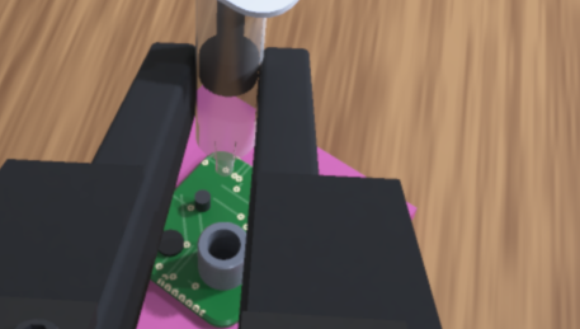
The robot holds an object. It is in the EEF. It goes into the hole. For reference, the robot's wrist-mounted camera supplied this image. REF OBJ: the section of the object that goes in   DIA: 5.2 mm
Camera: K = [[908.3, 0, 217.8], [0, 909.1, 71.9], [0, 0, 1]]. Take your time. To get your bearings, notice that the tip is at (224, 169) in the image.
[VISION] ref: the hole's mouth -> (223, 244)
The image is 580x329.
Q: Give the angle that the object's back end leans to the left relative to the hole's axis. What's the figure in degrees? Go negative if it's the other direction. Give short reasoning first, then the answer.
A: Tip at (224, 169)
50 mm back along its center line: (230, 31)
If it were straight, that would be at (224, 34)
The difference has a component of 5.6 px to the right
At about 4.88 px/mm, that's 5.6 / 4.88 = 1.1 mm
Its back end leans asin(1.1 / 50) = 1° that way, so its tip points to the left
=> -1
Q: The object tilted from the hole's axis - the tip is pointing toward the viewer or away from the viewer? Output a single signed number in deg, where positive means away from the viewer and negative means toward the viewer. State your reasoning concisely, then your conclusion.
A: If it were straight, the object would be seen about 33° from end-on
It's seen about 34° from end-on
Its back end leans 34 - 33 = 1° away from the viewer, so its tip points toward the viewer
=> -1
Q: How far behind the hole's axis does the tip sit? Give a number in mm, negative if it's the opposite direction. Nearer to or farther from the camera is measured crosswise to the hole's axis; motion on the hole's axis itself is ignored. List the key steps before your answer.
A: Tip at (224, 169), hole at (223, 244)
Gap along the axis ≈ 17.7 mm
Pushed straight in, it lands at (224, 206)
Its miss has a component of 38.0 px away from the viewer
Scale that way ≈ 3.41 px/mm
Offset = 38.0 / 3.41 = 11.1 mm
=> 11.1
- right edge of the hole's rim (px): (241, 244)
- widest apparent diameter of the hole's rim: 35 px
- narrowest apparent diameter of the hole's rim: 31 px
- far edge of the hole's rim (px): (223, 229)
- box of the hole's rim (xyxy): [206, 229, 241, 260]
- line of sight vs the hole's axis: 28°
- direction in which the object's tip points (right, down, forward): [-0.02, 0.65, 0.76]
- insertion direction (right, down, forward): [0.00, 0.63, 0.77]
